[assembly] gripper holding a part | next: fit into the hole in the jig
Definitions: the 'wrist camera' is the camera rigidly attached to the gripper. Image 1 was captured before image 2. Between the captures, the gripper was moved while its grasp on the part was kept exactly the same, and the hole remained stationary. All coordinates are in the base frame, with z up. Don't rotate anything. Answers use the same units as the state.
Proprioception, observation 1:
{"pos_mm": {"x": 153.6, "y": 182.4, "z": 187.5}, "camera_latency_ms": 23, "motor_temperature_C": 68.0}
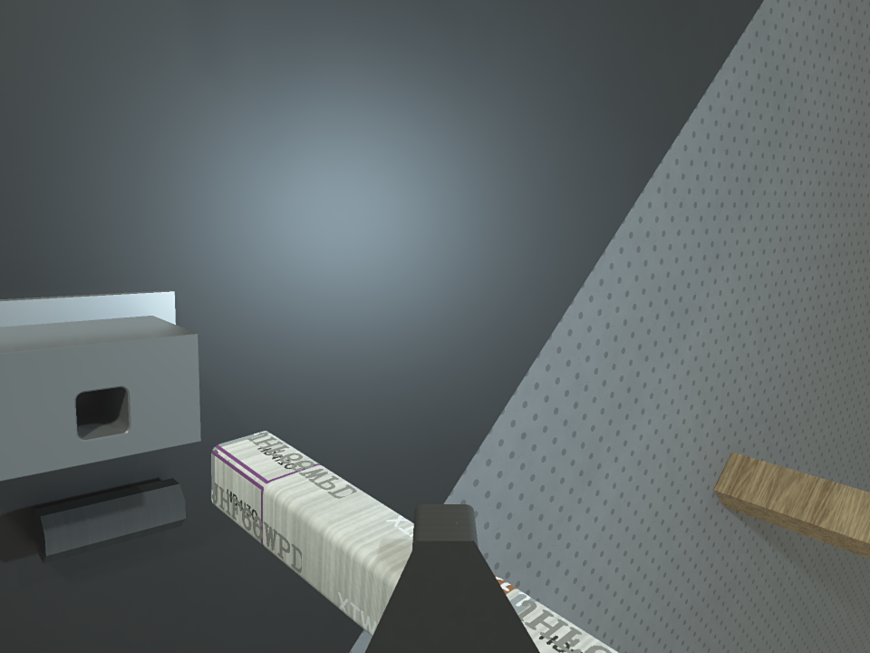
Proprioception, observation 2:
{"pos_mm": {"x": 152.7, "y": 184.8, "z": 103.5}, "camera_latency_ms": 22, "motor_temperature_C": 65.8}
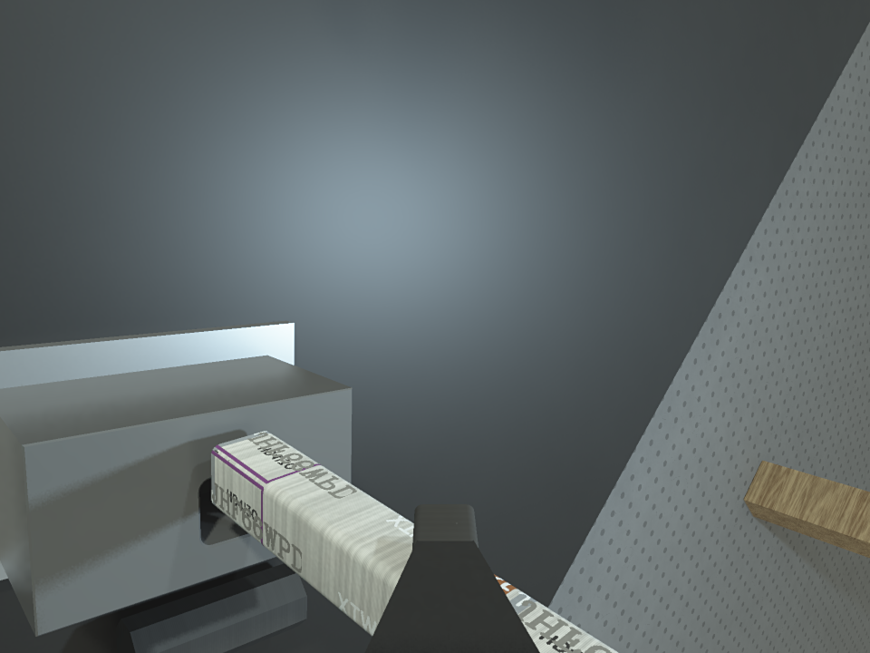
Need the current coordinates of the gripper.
{"x": 152.7, "y": 184.8, "z": 103.5}
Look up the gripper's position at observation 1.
{"x": 153.6, "y": 182.4, "z": 187.5}
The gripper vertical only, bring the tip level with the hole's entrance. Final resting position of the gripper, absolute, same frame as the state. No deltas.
{"x": 152.7, "y": 184.8, "z": 99.3}
